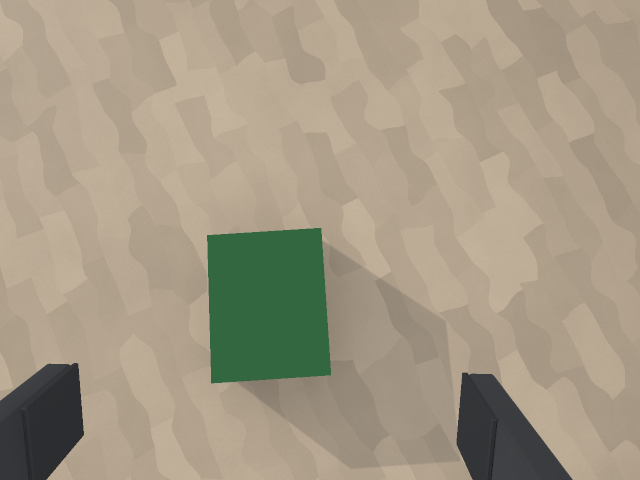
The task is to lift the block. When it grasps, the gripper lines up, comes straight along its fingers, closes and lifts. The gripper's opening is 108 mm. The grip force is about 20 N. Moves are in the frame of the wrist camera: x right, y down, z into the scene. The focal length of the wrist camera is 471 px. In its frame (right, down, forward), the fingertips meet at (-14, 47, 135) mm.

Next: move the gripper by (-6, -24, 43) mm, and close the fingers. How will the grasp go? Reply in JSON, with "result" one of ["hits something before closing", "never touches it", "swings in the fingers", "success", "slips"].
{"result": "success"}

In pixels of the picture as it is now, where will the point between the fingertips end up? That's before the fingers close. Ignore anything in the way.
(266, 301)

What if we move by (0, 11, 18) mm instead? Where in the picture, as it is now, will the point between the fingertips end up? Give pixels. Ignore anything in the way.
(276, 419)

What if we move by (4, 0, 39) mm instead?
(291, 367)
